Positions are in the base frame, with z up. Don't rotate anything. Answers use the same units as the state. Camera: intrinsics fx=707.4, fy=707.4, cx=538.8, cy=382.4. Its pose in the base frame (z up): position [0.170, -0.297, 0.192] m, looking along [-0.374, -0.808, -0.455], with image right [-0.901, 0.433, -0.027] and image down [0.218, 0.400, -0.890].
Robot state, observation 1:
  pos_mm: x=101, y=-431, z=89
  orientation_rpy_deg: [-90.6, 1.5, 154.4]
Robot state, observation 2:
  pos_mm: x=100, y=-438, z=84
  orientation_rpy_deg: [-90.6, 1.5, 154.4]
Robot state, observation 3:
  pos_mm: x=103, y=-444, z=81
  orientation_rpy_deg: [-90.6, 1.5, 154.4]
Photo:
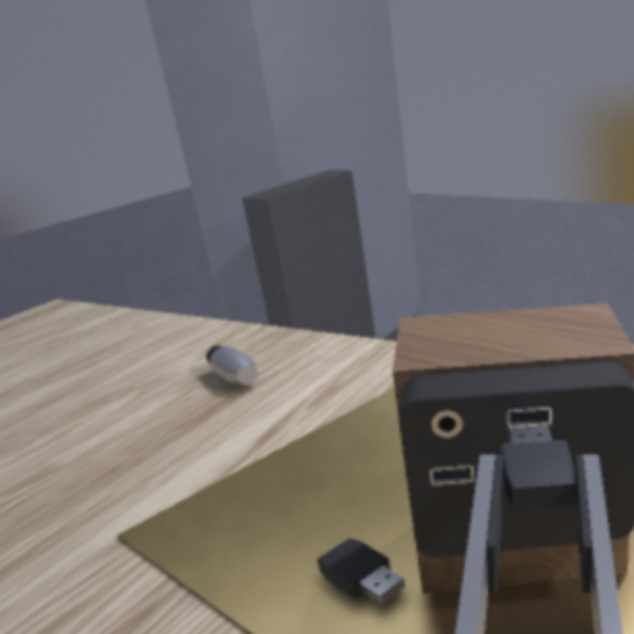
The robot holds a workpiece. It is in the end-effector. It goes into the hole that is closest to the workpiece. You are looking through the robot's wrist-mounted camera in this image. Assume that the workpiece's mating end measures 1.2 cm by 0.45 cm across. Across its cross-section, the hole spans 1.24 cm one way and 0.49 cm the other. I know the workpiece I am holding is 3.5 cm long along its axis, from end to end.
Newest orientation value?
[-90.6, 1.5, 154.4]

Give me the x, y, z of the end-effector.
x=103, y=-444, z=81

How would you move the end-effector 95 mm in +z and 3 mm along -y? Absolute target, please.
x=103, y=-447, z=176

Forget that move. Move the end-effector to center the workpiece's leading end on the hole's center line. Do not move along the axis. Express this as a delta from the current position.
x=-1, y=0, z=2

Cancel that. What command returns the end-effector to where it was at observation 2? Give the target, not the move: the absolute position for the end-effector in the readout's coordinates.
x=100, y=-438, z=84
